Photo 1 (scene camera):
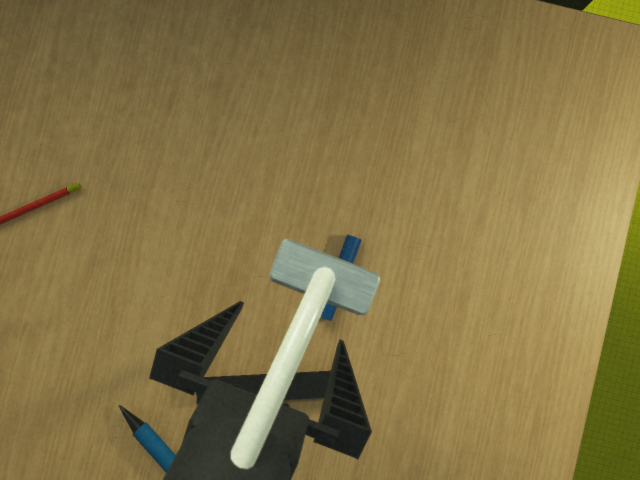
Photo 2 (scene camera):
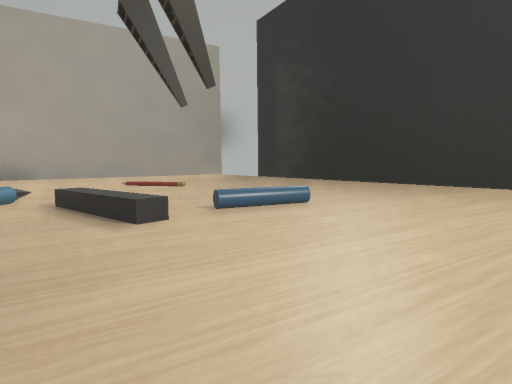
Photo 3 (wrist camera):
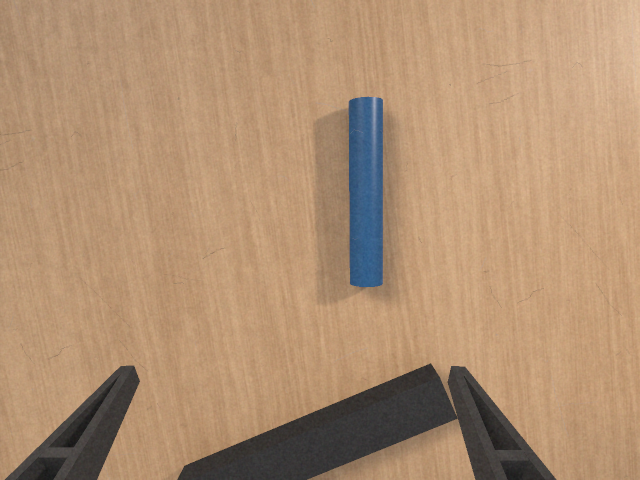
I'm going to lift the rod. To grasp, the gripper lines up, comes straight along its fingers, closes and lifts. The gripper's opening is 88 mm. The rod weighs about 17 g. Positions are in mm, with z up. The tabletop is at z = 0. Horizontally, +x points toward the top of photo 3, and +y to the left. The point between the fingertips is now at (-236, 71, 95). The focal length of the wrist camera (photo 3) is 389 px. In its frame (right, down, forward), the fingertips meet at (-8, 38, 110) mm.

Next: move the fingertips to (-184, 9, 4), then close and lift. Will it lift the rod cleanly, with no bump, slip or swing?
Yes

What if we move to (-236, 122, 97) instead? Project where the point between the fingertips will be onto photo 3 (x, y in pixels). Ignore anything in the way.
(109, 375)

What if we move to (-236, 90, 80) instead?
(236, 352)
